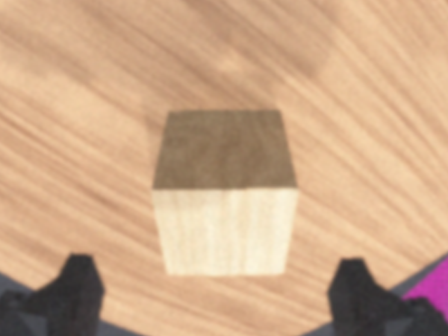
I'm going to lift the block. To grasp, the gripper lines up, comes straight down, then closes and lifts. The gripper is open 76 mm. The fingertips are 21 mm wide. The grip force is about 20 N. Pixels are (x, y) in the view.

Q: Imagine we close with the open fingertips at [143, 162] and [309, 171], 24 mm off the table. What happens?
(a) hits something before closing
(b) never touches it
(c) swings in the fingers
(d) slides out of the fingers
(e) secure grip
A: e
